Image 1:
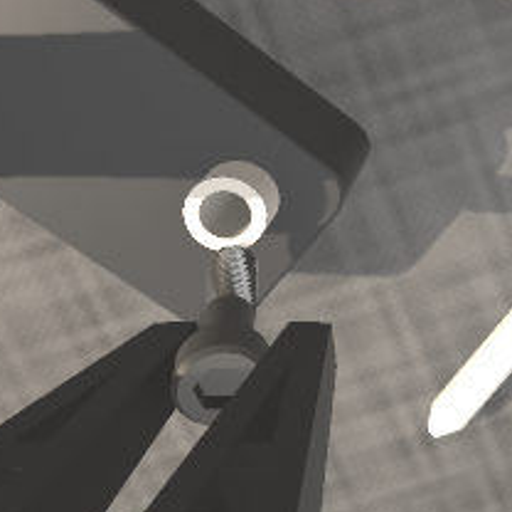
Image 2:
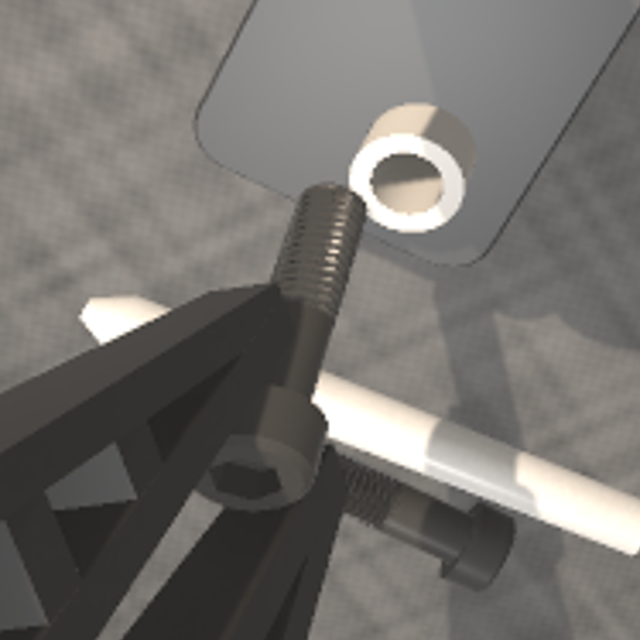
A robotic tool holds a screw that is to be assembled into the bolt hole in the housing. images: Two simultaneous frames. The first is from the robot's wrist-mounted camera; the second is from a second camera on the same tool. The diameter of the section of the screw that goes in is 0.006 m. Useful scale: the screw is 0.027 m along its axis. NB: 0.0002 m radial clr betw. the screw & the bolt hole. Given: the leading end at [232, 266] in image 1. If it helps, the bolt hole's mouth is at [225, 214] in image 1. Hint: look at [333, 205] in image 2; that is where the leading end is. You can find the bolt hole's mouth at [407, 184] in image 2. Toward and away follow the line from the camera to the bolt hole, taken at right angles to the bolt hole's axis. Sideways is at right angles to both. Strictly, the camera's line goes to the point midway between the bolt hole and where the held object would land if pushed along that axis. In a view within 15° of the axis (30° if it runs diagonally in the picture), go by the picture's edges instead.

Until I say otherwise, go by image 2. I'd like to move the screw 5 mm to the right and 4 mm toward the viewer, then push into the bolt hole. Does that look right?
Not yet. Tilt the screw's rear end 7 degrees to the left and 13 degrees toward the viewer, pivoting on its leading end. Then make that move, and guide it straight in.
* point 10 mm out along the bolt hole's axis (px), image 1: [197, 249]
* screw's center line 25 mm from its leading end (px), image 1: [222, 375]
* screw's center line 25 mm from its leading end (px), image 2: [255, 450]
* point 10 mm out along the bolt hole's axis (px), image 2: [378, 247]
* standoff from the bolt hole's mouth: 1 mm
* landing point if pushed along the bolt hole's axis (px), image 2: [336, 200]
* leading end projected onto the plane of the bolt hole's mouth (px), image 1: [234, 263]
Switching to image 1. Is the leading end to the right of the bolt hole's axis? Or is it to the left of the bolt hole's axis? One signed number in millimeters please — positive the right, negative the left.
0
